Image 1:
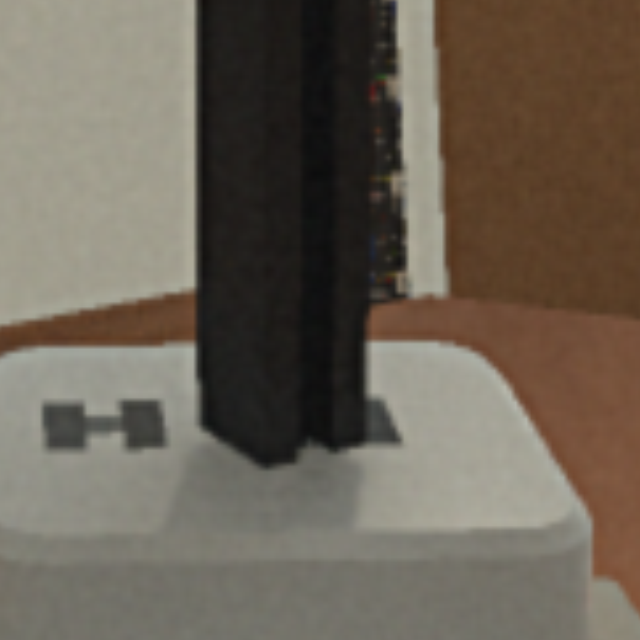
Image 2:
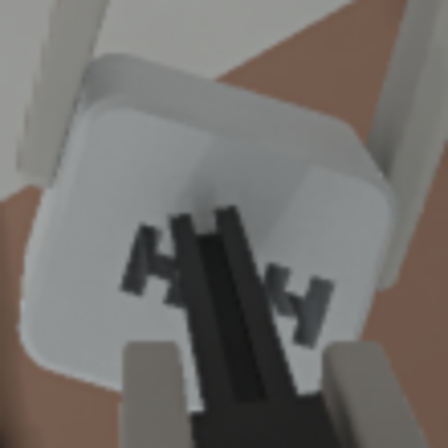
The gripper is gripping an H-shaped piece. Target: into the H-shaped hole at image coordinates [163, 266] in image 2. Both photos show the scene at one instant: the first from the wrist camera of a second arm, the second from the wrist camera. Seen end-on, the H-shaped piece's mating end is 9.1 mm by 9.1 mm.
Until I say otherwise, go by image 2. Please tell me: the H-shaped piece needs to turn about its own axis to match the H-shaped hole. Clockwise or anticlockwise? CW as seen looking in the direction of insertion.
Clockwise

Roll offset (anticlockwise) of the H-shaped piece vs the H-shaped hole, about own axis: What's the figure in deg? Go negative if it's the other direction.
27

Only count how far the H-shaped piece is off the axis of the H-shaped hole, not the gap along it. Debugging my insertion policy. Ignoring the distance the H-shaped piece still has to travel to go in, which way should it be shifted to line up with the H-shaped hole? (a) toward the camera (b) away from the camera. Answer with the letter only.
b
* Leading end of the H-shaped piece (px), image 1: [281, 435]
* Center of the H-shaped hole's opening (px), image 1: [332, 421]
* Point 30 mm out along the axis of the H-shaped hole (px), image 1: [335, 35]
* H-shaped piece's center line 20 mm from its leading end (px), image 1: [282, 172]
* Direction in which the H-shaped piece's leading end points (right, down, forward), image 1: [0.02, 0.99, 0.15]
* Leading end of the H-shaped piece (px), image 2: [207, 244]
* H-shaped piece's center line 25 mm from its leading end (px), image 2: [227, 320]
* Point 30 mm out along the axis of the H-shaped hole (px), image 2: [179, 363]
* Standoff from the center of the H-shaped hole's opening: 1 mm
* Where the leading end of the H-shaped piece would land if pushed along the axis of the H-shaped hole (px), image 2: [207, 242]
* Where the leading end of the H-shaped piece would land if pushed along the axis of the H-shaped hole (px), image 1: [281, 447]

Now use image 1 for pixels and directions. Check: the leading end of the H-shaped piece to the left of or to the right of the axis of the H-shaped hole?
Left

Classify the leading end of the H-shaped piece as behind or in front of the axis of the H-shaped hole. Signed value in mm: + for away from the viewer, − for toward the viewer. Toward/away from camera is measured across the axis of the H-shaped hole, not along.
-5

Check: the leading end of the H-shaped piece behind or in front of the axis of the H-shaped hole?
In front
